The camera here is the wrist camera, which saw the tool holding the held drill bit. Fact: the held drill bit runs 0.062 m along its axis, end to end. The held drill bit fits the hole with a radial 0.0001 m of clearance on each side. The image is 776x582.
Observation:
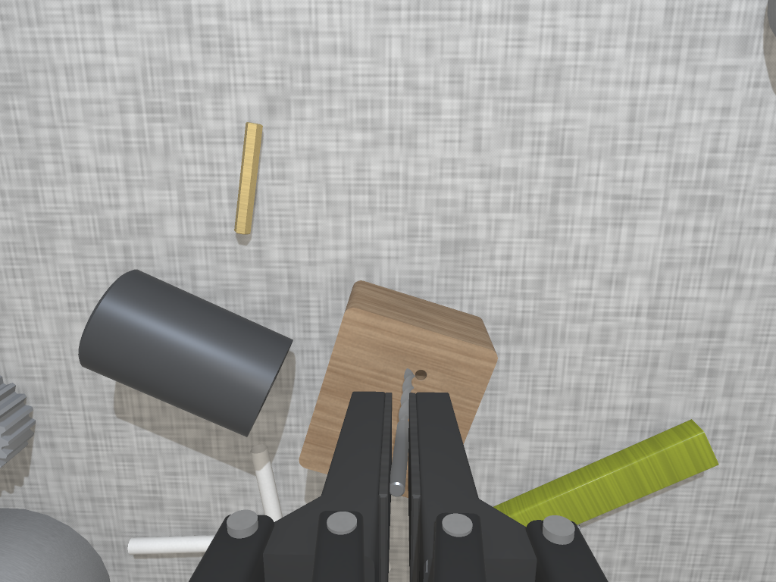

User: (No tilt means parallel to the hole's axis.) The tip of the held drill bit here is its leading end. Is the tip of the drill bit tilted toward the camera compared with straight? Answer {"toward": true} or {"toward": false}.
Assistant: {"toward": false}

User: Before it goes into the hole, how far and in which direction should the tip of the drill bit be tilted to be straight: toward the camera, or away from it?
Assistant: 2° toward the camera

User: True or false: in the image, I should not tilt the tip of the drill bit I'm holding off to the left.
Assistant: False

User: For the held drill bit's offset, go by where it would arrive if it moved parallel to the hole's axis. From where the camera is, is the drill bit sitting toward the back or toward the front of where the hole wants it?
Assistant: front

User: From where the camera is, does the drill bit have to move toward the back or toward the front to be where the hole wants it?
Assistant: back

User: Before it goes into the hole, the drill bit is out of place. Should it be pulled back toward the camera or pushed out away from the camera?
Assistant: Pushed out

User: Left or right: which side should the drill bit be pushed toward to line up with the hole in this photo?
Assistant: right
